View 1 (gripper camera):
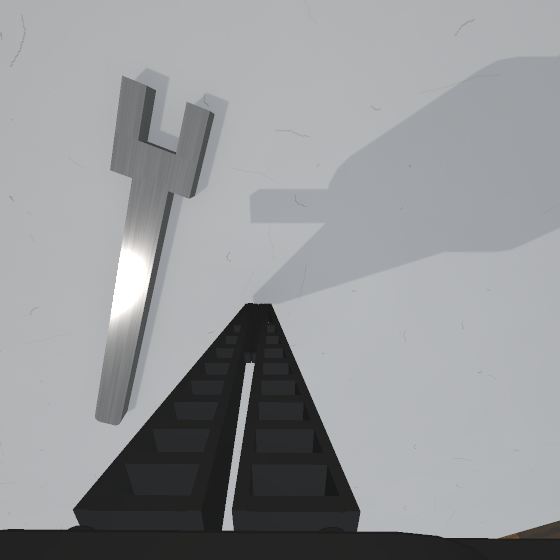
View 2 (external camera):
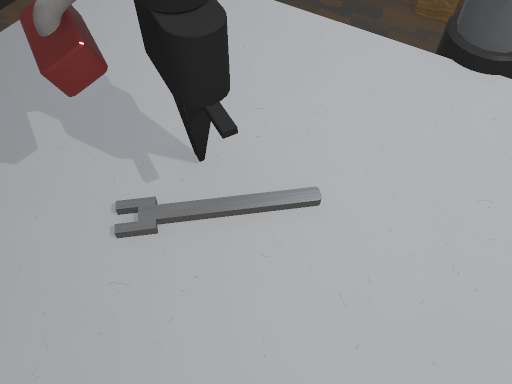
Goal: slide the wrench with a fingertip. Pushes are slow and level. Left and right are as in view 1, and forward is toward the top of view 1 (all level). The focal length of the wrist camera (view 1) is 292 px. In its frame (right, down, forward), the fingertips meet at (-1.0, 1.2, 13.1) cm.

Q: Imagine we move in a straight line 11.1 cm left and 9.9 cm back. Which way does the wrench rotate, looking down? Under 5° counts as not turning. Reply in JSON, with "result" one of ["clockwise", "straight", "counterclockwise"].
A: {"result": "straight"}
